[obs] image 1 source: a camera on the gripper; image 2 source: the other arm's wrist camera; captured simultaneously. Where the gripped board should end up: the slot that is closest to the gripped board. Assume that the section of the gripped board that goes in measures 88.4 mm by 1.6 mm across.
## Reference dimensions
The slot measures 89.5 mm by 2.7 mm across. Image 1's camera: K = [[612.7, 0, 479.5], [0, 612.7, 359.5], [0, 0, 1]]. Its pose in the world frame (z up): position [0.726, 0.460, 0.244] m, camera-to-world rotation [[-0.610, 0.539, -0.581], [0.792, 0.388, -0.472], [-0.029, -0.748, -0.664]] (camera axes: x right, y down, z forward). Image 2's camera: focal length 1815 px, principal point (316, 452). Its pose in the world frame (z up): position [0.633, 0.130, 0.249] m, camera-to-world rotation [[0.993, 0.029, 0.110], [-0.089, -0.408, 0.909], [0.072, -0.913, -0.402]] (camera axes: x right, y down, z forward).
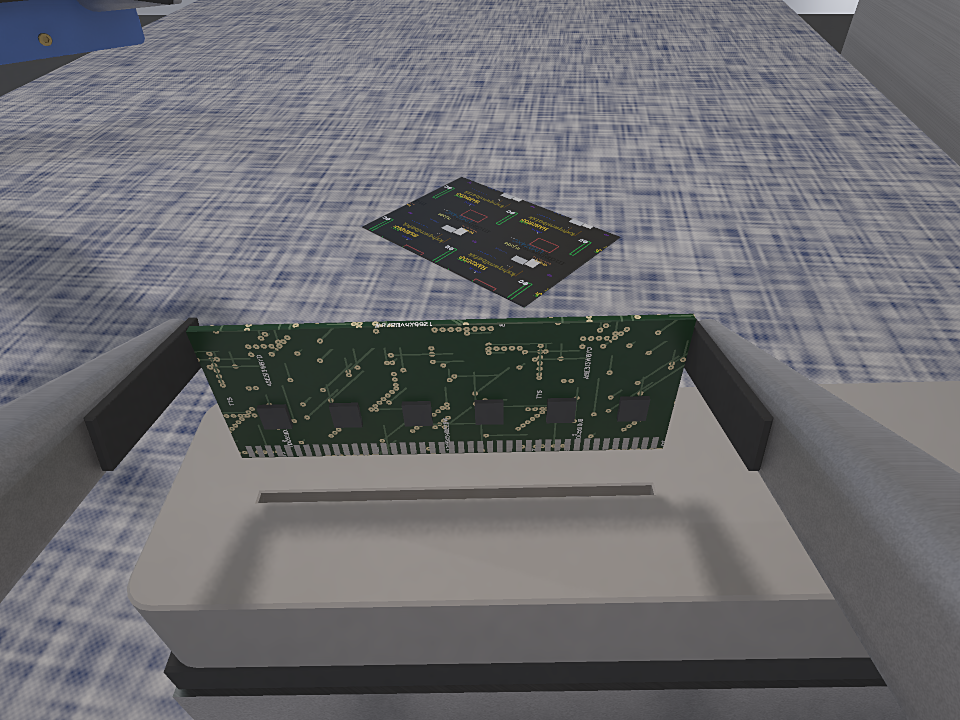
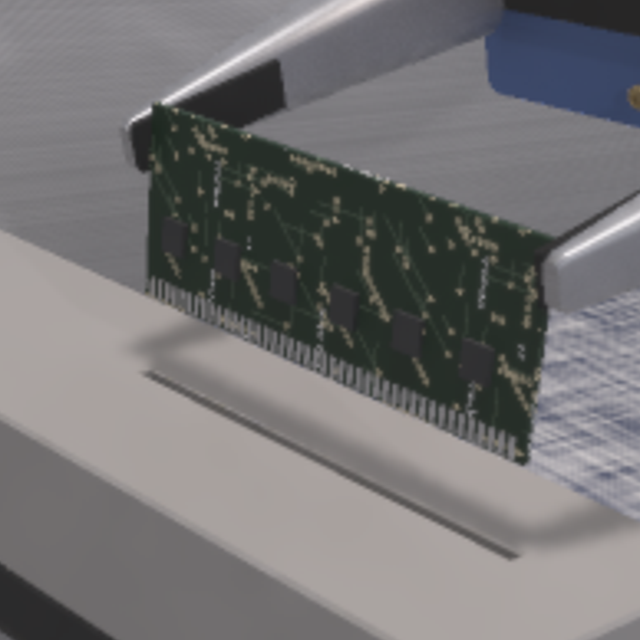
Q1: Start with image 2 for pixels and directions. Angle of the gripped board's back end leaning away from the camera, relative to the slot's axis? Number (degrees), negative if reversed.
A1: 0
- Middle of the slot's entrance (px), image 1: (455, 492)
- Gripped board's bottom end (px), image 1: (451, 451)
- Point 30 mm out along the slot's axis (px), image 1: (446, 399)
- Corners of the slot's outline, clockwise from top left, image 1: (265, 491), (646, 484), (649, 493), (262, 501)
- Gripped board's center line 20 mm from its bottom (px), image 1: (445, 382)
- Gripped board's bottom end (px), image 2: (318, 371)
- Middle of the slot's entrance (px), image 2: (312, 454)
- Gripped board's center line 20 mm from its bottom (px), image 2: (328, 253)
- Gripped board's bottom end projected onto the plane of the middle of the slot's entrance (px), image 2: (312, 454)
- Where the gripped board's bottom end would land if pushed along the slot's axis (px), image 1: (455, 493)
